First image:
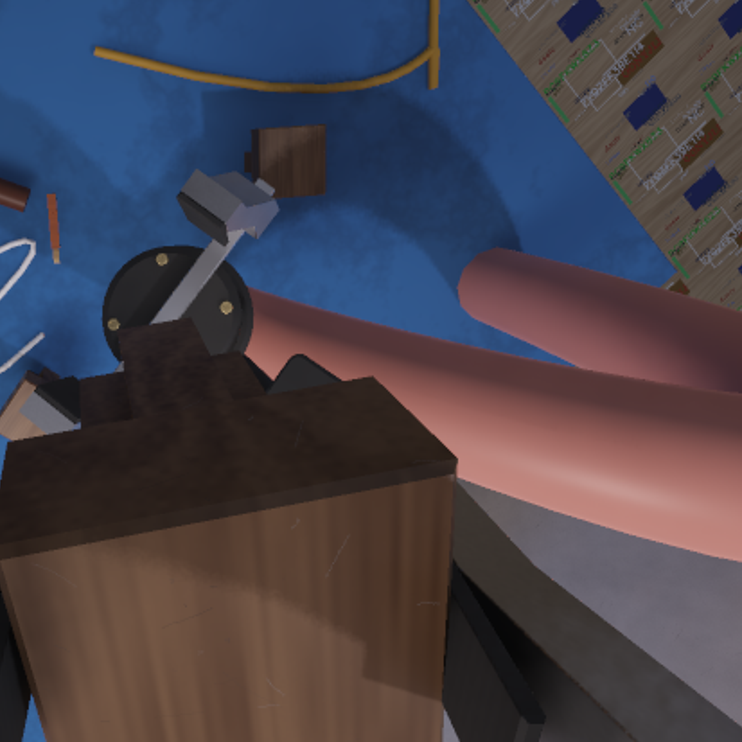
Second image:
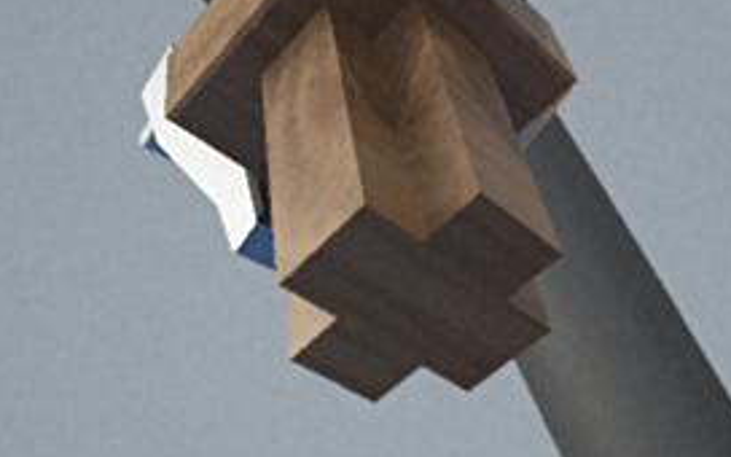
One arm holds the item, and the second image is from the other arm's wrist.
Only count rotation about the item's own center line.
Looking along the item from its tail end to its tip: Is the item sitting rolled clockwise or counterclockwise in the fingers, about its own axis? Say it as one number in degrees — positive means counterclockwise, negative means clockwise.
6
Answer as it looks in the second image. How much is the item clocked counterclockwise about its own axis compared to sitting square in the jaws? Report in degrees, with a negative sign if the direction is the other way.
-6
